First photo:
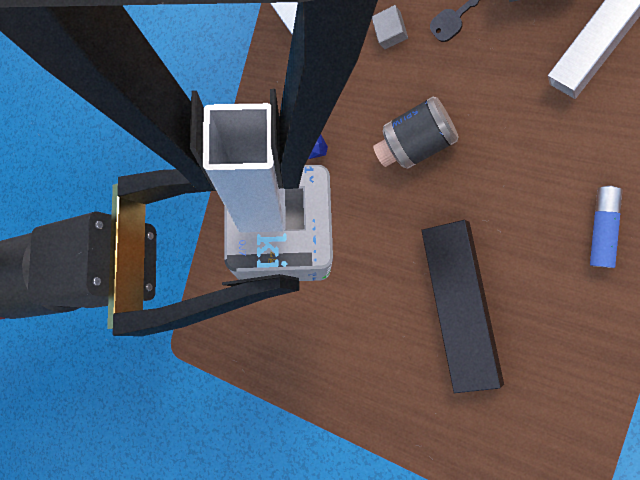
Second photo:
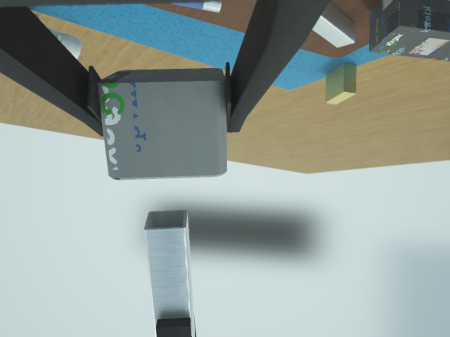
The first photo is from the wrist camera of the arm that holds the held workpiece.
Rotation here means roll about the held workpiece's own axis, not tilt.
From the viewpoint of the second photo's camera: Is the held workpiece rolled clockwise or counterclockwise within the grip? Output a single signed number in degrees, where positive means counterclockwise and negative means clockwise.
0
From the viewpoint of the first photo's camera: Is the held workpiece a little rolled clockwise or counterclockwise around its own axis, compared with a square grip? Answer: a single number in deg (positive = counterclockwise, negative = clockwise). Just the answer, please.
0
